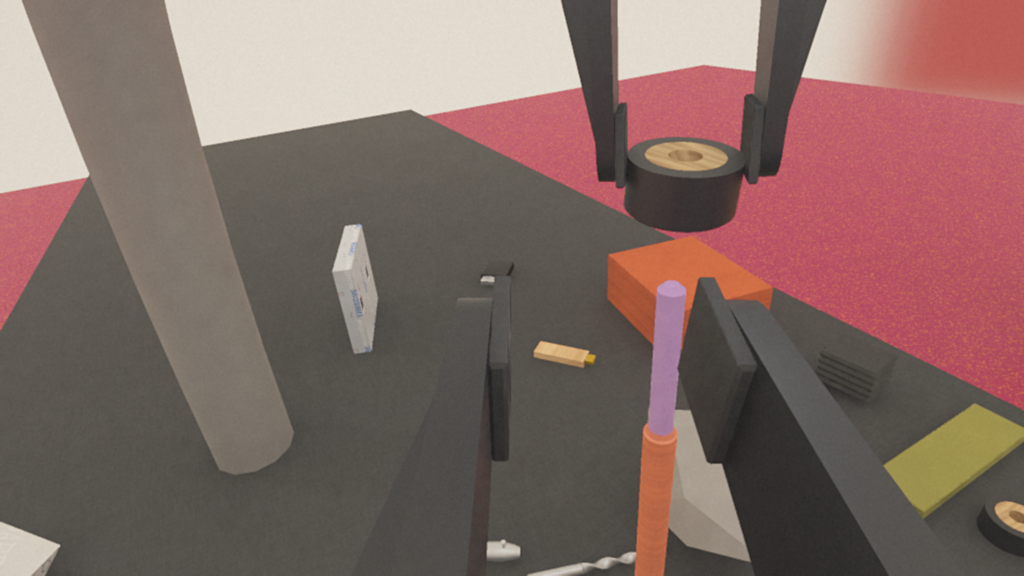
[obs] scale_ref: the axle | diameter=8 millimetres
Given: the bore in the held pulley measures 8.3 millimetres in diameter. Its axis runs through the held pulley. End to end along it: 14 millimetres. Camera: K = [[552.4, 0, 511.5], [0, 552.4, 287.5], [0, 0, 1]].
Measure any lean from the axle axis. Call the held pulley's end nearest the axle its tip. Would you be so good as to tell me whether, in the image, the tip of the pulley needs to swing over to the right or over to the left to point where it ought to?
It needs to swing 3.2° over to the right.
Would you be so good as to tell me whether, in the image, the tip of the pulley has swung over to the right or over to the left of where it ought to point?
It has swung 3.2° over to the left.
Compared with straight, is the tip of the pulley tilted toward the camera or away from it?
The tip is tilted 3.3° away from the camera.
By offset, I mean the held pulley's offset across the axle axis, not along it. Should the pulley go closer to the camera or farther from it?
Farther
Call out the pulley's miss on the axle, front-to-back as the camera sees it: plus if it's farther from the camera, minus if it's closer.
-2.1 mm
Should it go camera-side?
No.
